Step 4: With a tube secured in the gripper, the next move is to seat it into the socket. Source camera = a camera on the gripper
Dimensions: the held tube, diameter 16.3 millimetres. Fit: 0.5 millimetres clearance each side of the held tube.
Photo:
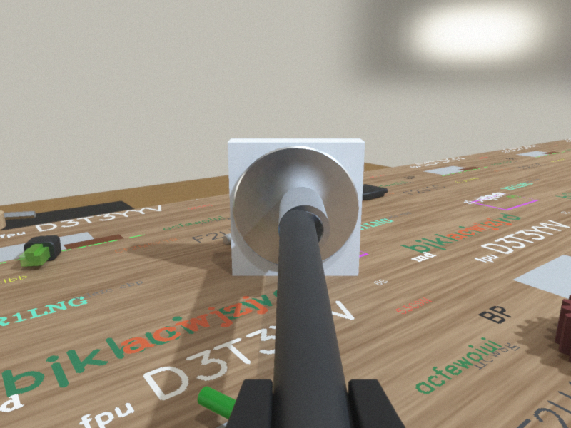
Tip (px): (297, 226)
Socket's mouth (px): (304, 230)
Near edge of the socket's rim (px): (302, 212)
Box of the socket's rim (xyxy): [286, 212, 322, 247]
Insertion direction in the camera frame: [0.00, -0.28, 0.96]
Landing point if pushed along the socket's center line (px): (297, 225)
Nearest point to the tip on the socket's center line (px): (304, 231)
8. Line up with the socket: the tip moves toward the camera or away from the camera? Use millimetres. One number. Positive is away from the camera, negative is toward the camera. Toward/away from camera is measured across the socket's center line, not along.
3
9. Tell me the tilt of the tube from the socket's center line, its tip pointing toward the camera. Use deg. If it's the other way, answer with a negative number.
1
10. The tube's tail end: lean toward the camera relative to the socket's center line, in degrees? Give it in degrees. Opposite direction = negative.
-1
